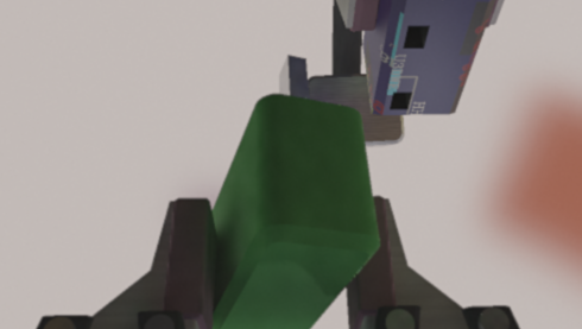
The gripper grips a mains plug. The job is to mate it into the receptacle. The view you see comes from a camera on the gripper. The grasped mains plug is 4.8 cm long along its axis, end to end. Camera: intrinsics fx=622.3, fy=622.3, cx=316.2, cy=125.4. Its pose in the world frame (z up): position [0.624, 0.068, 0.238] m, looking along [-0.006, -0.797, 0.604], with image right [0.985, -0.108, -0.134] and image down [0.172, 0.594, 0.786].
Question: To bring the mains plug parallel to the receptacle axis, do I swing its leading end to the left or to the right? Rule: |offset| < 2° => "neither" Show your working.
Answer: Leading end at (277, 99)
30 mm back along its center line: (280, 216)
If it were straight, that would be at (278, 220)
The difference has a component of 3.3 px to the right
At about 5.19 px/mm, that's 3.3 / 5.19 = 0.6 mm
Its rear end leans asin(0.6 / 30) = 1° that way, so its leading end points to the left
So: neither

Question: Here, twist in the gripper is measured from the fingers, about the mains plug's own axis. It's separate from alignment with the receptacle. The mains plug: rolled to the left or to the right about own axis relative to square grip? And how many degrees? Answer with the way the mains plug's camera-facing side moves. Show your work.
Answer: Across its leading end, its midline runs from (268, 98) to (285, 101)
Square in the fingers, that would run from (268, 99) to (286, 99)
So it's rolled about 17° to the right
So: 17° right

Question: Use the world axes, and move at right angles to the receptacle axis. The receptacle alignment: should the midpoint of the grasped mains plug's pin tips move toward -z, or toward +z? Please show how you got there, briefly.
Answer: Move to the right ≈ 30.1 mm, along [0.96, -0.12, -0.24]
Move further from the camera ≈ 4.3 mm, along [0.19, -0.30, 0.93]
z: 30.1 × -0.24 + 4.3 × 0.93 = -3.2 mm
So: -z

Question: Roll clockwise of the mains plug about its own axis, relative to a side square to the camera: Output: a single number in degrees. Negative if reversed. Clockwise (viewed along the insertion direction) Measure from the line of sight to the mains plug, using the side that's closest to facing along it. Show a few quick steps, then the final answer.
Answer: Across its leading end, its midline runs from (268, 98) to (285, 101)
Square to the camera, that would run from (268, 99) to (286, 99)
So it's rolled about 18° clockwise
So: 18

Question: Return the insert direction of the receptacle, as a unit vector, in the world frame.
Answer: [-0.19, -0.95, -0.26]

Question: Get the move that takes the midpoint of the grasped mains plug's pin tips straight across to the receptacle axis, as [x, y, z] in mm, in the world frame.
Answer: [29.8, -5.0, -3.2]

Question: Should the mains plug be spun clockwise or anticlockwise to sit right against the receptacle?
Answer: anticlockwise

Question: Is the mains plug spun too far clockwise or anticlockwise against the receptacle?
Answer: clockwise

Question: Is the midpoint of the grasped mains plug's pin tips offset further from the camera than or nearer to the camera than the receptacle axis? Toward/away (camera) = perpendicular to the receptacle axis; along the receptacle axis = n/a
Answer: nearer

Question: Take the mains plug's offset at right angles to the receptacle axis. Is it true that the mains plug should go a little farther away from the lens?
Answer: Yes

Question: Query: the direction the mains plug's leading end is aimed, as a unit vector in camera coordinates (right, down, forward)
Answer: [-0.06, -0.77, 0.64]

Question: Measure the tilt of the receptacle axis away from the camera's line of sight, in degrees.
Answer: 49

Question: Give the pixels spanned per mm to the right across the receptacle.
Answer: 4.3

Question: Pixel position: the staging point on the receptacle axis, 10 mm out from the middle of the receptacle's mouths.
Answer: (414, 104)

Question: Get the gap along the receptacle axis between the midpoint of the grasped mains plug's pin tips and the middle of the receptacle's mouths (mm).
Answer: 8.2

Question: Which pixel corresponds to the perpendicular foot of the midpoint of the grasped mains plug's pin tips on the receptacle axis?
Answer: (412, 98)

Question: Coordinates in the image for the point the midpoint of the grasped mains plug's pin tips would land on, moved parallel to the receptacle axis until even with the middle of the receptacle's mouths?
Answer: (276, 72)
